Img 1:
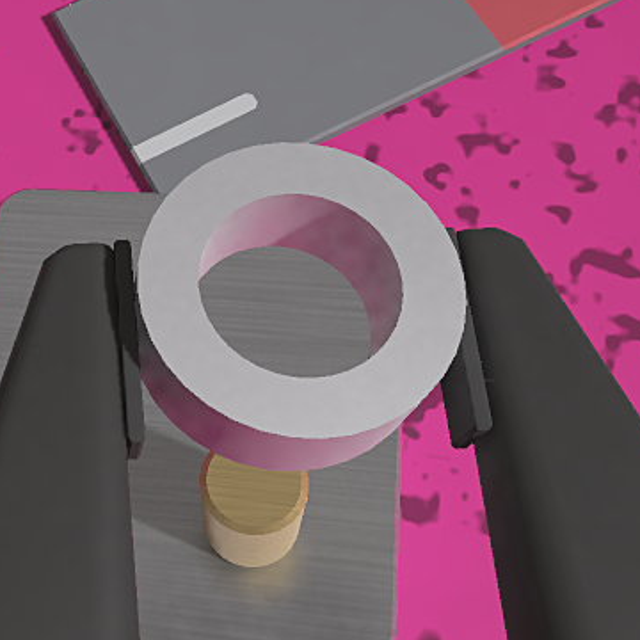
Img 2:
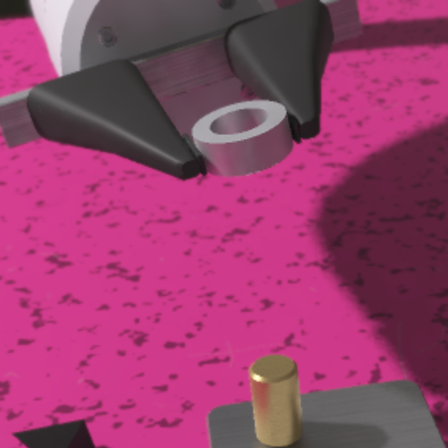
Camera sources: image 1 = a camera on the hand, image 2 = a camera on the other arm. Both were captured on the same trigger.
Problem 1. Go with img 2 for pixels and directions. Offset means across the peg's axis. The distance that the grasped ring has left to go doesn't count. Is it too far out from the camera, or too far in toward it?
Too far out from the camera, 2.8 mm.
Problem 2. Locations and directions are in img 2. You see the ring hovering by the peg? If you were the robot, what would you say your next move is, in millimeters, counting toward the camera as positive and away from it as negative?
+2.8 mm
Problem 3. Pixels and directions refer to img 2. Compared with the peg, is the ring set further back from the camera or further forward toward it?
Further back
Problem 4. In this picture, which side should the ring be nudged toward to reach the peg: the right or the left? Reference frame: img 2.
It should be nudged toward the right.
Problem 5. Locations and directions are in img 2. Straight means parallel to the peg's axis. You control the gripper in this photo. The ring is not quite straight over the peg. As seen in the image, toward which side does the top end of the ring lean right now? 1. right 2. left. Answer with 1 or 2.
2
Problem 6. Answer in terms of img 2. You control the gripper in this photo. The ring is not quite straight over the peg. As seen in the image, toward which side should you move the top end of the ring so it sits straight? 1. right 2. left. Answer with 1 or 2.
1
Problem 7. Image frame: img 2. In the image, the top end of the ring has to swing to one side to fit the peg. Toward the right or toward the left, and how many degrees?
Toward the right, 8.1°
